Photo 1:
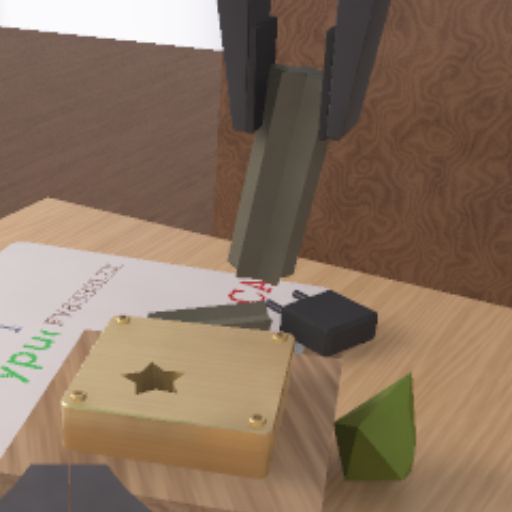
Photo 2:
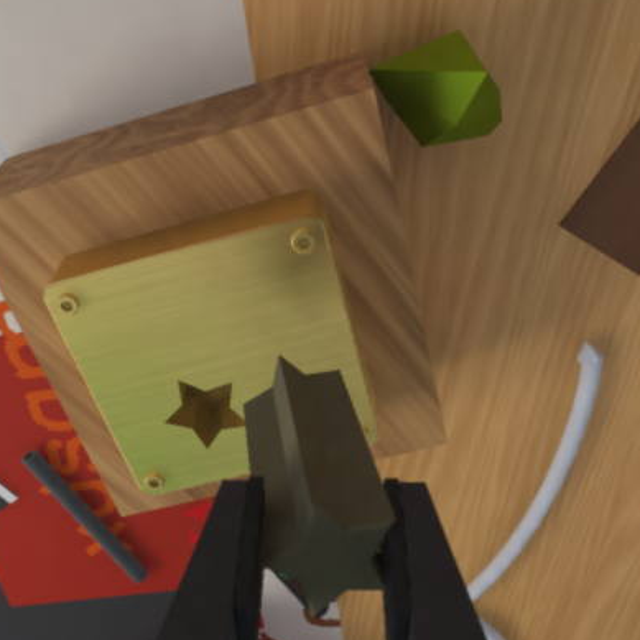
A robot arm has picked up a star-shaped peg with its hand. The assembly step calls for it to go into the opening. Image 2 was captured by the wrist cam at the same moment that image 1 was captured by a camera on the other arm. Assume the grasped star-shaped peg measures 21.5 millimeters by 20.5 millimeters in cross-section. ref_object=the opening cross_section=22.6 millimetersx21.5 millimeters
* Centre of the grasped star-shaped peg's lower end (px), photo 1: (258, 273)
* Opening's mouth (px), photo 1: (154, 379)
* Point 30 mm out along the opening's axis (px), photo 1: (155, 297)
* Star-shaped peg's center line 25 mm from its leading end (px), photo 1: (277, 195)
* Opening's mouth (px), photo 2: (206, 412)
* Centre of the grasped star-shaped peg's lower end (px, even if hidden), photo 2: (296, 399)
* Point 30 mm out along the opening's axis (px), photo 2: (194, 482)
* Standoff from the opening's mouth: 33.2 mm
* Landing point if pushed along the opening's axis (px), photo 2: (296, 327)
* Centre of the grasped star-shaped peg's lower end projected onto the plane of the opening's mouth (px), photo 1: (250, 364)
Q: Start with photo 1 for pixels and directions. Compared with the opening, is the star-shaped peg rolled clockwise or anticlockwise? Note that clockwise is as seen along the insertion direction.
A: Clockwise
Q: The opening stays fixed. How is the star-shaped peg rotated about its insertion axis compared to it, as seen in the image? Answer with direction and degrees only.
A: clockwise 15 degrees
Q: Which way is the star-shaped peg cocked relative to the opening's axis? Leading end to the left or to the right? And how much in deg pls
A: Left, 8 degrees
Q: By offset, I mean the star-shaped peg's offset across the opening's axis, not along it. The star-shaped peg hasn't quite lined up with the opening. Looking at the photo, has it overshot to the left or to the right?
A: It has overshot to the right.
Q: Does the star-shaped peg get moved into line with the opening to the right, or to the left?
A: left
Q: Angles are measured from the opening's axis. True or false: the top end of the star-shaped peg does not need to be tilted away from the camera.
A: True
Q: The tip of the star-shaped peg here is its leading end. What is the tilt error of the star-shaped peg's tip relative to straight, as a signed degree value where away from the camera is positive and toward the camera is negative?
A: -5°
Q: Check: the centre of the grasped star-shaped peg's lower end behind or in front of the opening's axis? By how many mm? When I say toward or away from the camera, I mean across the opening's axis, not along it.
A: Behind, 12.2 mm
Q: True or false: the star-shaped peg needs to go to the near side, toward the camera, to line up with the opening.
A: True
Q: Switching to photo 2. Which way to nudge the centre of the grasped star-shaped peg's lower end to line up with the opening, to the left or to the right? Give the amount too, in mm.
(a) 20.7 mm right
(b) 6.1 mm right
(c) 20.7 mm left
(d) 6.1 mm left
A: c
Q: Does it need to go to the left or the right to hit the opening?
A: left
